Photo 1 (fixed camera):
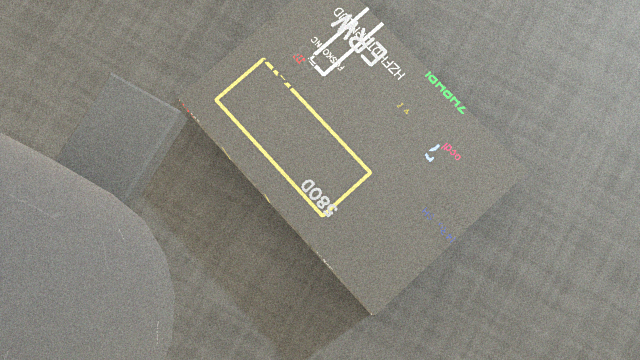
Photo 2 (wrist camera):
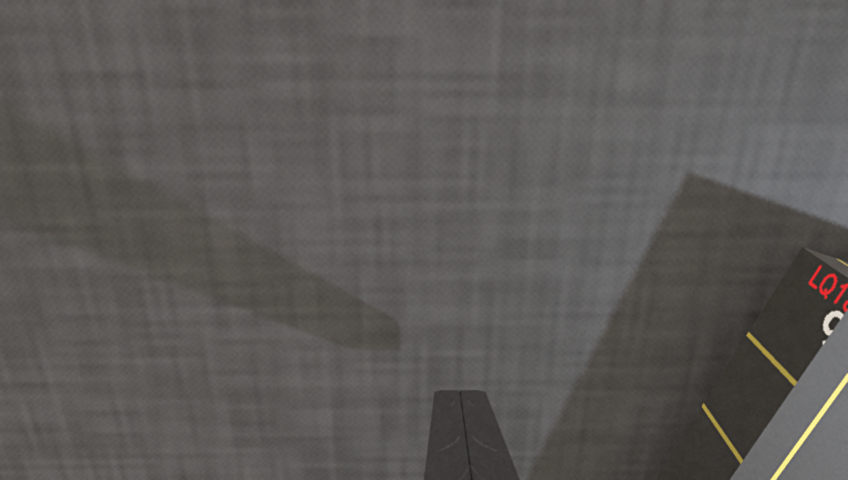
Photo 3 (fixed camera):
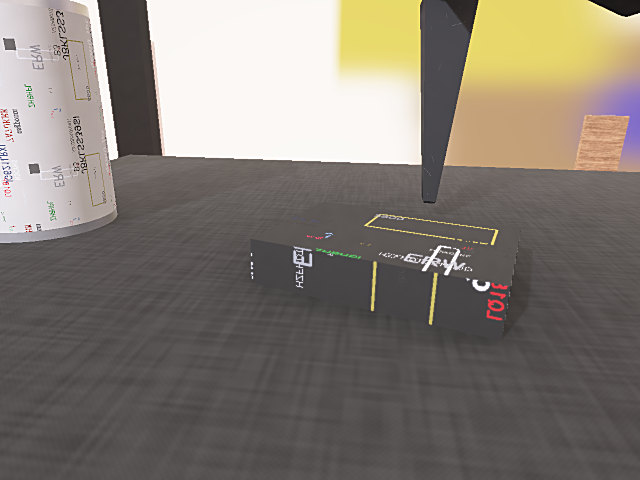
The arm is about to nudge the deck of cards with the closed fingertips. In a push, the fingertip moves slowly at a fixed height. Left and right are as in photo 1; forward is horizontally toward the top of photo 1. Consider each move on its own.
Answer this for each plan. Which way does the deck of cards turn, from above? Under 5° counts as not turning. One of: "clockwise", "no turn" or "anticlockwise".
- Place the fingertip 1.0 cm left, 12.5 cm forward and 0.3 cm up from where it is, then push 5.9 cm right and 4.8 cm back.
no turn
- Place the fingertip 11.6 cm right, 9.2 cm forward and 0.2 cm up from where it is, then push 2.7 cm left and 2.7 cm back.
clockwise
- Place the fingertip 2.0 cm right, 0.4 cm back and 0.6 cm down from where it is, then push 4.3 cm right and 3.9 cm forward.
anticlockwise
